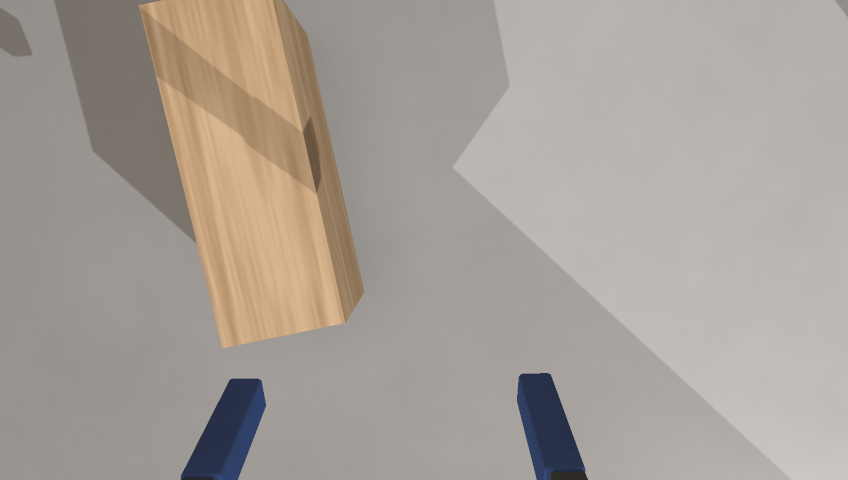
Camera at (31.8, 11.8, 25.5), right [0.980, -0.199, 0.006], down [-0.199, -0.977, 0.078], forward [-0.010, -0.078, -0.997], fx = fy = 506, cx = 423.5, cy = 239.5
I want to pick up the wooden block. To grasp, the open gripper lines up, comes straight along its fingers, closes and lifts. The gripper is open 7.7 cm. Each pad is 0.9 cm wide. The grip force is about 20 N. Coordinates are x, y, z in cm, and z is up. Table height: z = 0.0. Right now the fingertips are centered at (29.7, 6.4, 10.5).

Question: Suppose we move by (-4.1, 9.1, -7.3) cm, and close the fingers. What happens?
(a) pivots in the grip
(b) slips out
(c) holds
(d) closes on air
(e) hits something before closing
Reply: c

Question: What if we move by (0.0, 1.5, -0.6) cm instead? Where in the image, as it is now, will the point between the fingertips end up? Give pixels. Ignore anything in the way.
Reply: (382, 337)

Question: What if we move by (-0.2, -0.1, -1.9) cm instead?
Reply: (389, 373)
